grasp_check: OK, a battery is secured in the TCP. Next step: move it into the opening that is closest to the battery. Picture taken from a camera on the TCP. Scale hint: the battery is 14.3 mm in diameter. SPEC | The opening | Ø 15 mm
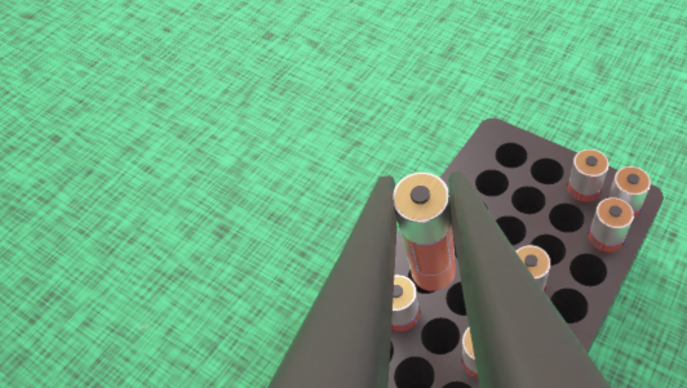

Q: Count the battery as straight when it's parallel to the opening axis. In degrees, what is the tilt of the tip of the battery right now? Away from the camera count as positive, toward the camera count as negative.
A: +6°
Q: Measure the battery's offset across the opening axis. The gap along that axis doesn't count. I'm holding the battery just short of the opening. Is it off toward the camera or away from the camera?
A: It's off away from the camera.
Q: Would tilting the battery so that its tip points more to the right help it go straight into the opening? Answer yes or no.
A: no
